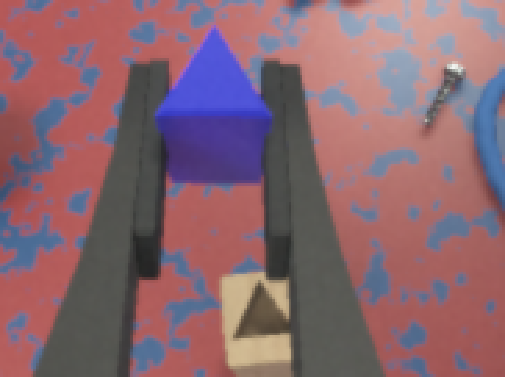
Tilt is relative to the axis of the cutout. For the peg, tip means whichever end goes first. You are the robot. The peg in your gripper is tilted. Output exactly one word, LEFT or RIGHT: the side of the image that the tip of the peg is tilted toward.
LEFT

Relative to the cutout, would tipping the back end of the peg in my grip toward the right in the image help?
No

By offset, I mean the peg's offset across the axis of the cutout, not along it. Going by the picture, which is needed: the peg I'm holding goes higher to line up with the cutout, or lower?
lower

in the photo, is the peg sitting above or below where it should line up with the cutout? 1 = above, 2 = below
1

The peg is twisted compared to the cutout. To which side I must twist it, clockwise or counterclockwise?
Counterclockwise

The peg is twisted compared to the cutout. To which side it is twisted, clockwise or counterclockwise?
Clockwise

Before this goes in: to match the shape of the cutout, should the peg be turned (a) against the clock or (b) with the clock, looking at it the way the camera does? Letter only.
a

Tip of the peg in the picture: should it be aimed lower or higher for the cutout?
lower

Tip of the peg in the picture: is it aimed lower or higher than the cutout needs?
higher
